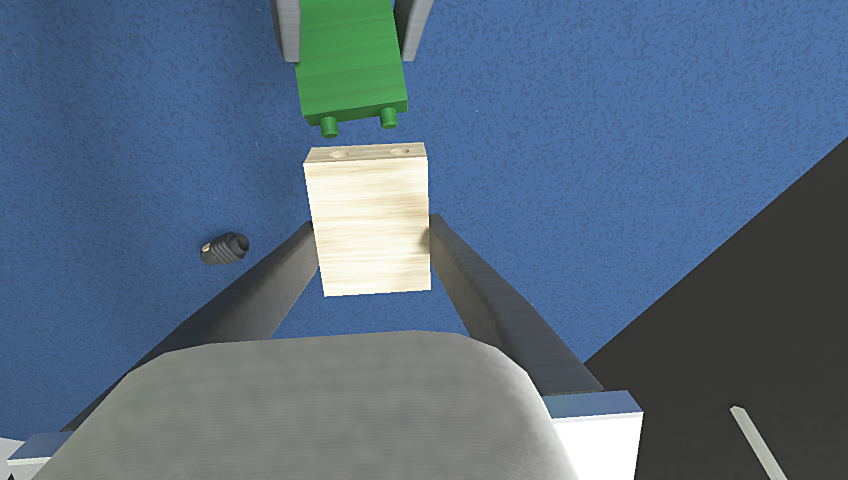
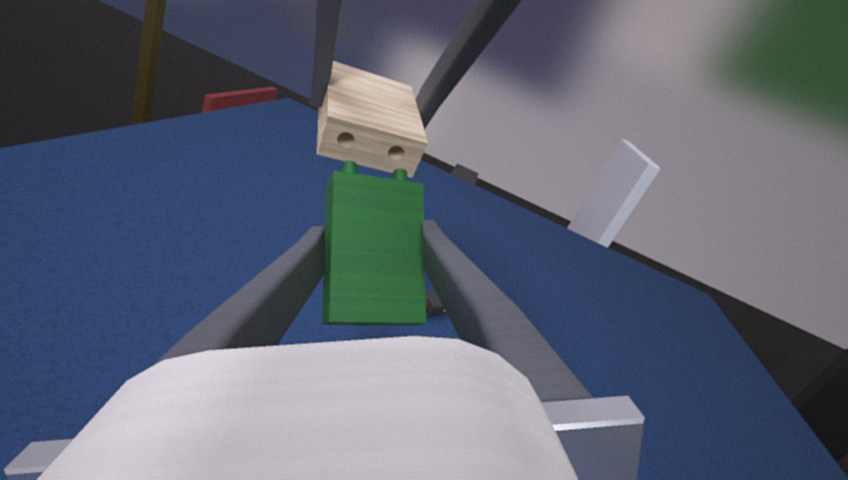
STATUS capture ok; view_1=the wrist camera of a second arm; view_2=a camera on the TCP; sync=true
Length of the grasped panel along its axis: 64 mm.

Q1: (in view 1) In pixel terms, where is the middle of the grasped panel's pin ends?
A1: (360, 131)

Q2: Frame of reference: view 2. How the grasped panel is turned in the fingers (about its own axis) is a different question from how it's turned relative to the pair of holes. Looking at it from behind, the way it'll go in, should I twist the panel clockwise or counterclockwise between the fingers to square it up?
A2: counterclockwise

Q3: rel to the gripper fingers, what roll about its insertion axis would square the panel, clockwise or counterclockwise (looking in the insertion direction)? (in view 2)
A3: counterclockwise

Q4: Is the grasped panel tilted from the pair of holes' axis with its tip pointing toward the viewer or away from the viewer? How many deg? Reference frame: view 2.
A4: toward, 33 degrees

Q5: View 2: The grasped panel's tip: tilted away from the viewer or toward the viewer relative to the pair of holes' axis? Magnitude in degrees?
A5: toward, 33 degrees

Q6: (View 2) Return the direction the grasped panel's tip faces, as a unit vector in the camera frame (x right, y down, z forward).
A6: [-0.02, -0.97, 0.24]

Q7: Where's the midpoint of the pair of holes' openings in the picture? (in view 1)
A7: (369, 152)

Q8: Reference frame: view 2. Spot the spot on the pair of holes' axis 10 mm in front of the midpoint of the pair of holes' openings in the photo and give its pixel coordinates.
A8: (373, 159)

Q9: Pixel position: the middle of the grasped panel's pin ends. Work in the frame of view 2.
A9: (375, 166)

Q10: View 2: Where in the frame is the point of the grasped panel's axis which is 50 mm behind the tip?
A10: (374, 286)

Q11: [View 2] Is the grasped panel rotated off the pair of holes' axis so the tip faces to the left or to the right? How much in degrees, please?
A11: right, 7 degrees

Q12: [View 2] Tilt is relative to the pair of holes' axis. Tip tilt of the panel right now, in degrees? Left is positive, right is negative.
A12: -7°

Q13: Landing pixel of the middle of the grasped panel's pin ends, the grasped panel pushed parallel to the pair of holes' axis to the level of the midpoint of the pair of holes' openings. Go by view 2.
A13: (374, 158)

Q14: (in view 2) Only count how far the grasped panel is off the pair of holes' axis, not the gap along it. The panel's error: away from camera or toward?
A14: Away from the camera.

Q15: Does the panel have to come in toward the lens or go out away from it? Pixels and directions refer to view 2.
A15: in

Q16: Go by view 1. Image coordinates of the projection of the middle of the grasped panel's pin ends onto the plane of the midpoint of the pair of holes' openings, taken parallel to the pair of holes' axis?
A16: (361, 149)

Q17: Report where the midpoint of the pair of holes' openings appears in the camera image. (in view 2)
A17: (371, 146)

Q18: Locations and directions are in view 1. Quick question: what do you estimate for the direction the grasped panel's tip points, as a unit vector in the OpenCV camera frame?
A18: [0.16, 0.98, -0.08]

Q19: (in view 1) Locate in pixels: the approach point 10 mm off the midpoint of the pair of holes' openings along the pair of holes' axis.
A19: (366, 125)

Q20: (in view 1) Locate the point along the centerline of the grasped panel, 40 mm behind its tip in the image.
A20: (343, 27)
